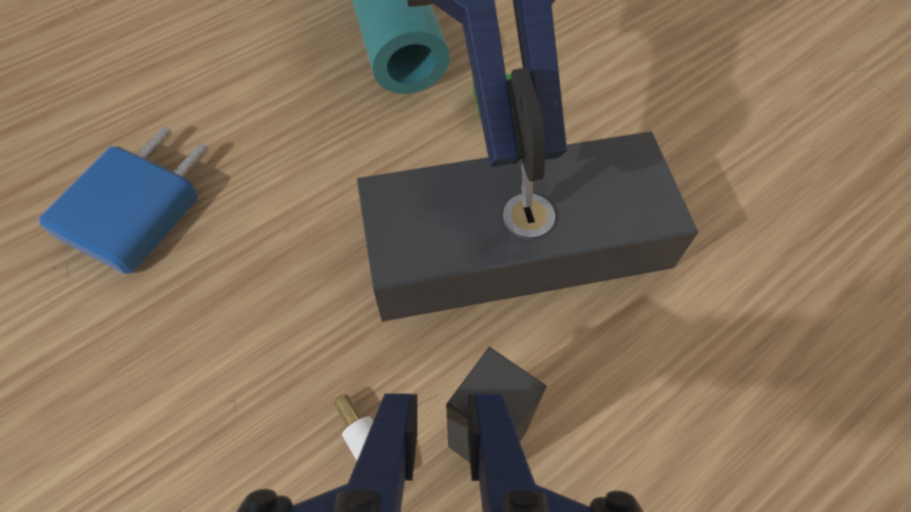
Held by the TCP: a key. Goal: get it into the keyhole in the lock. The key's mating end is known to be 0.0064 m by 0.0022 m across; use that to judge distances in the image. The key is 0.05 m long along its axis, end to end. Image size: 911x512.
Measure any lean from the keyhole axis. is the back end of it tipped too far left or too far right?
left
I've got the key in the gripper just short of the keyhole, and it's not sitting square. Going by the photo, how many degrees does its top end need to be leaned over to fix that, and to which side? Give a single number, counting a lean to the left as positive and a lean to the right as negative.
-6°
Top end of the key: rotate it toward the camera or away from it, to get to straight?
Toward
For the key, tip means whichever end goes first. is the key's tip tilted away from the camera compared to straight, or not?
no
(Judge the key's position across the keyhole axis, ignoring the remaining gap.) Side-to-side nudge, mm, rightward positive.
1 mm
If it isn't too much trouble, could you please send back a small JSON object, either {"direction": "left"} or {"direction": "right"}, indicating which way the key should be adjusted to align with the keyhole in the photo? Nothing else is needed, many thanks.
{"direction": "right"}
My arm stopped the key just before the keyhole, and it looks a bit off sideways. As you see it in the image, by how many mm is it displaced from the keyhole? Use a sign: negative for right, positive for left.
+1 mm
